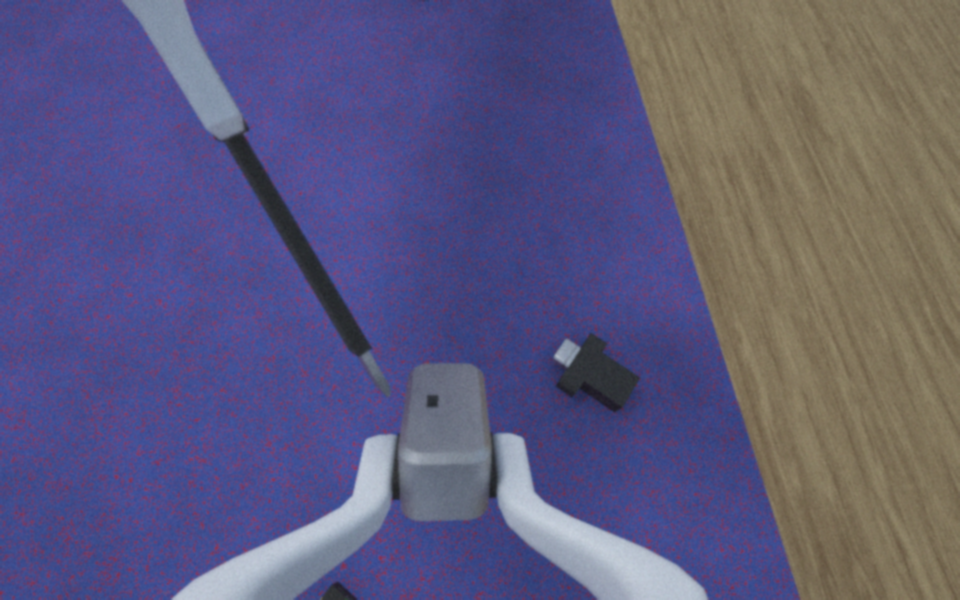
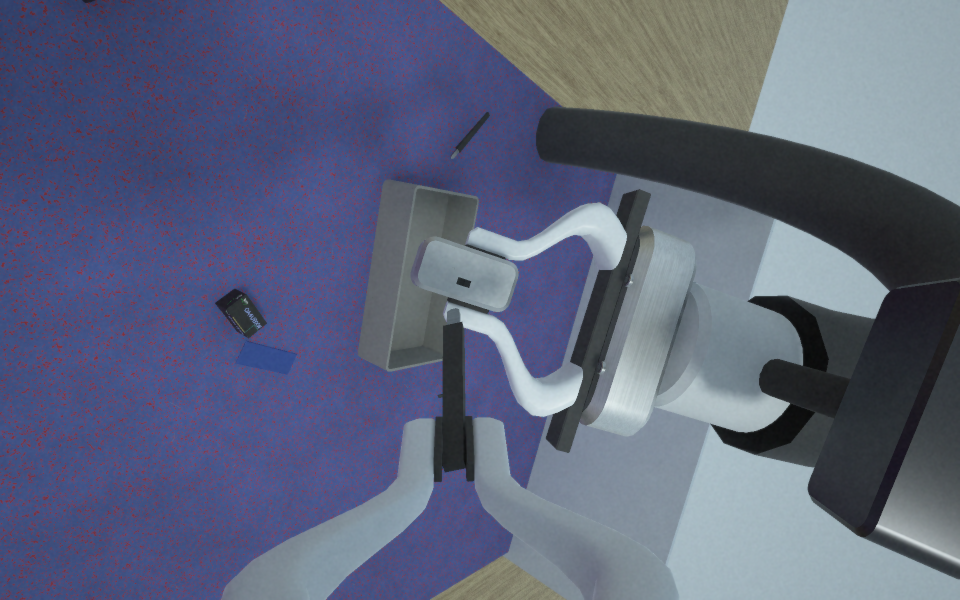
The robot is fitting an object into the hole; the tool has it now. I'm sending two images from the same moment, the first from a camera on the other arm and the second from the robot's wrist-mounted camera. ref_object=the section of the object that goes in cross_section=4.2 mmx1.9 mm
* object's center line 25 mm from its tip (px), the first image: (330, 300)
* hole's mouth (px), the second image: (463, 282)
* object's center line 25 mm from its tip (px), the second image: (453, 348)
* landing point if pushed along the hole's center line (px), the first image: (387, 399)
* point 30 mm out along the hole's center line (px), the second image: (481, 285)
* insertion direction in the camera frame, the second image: [-0.21, -0.05, 0.98]
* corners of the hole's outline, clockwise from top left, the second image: (458, 276), (471, 281), (469, 288), (456, 283)
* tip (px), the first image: (387, 395)
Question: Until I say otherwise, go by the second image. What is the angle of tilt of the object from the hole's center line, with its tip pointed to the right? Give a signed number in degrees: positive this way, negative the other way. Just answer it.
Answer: 8
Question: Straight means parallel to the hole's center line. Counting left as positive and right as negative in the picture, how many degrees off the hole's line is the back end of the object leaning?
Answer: 8°
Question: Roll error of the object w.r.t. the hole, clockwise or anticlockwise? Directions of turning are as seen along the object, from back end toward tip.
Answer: anticlockwise
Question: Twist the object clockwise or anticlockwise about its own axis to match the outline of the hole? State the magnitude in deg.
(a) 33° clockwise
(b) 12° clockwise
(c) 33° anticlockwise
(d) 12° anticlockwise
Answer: a
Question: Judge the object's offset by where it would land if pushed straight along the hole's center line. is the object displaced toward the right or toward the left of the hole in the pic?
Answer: toward the left
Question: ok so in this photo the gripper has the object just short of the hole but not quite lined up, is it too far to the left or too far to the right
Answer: too far to the left
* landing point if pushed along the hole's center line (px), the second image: (453, 309)
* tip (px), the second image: (453, 309)
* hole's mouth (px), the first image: (432, 401)
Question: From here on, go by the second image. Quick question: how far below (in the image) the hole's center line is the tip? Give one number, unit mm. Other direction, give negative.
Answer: 9.1
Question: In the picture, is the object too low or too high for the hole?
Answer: It's too low in the picture.
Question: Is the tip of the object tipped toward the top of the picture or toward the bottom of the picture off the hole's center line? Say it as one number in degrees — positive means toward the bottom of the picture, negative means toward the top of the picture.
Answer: -23
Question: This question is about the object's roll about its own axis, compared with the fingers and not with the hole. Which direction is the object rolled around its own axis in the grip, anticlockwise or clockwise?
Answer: anticlockwise
